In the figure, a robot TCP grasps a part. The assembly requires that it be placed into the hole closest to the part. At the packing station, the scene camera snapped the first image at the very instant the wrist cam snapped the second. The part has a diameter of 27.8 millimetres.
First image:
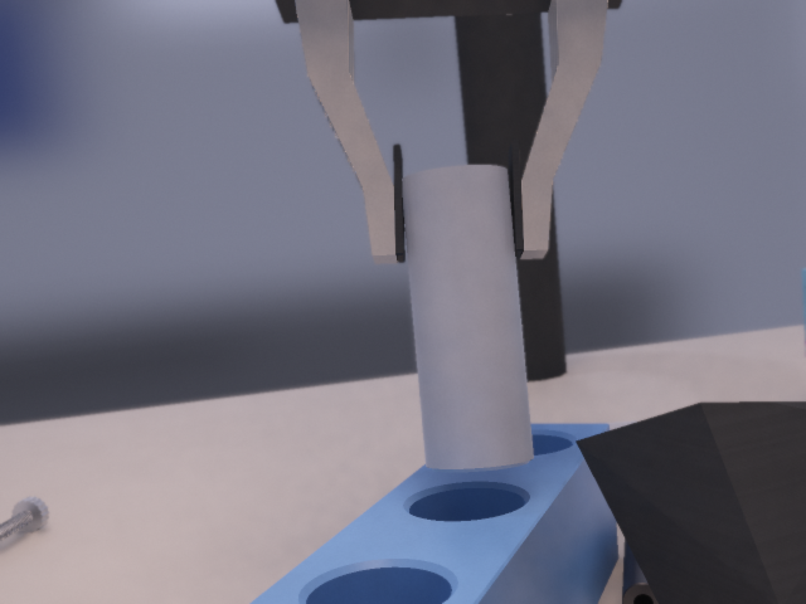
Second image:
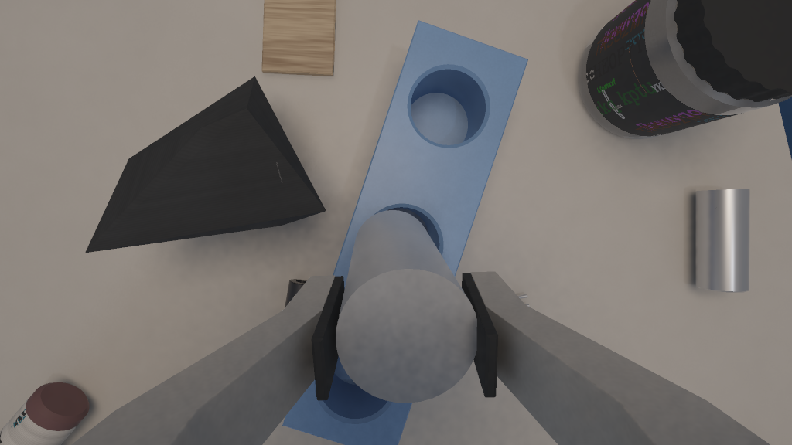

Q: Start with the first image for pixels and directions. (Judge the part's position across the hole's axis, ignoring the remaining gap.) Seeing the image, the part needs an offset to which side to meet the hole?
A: The left
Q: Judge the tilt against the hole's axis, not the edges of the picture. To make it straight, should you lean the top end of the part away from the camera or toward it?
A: toward
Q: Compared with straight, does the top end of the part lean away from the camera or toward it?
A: away
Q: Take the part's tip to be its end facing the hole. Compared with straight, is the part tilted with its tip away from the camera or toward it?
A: It's tilted with its tip toward the camera.
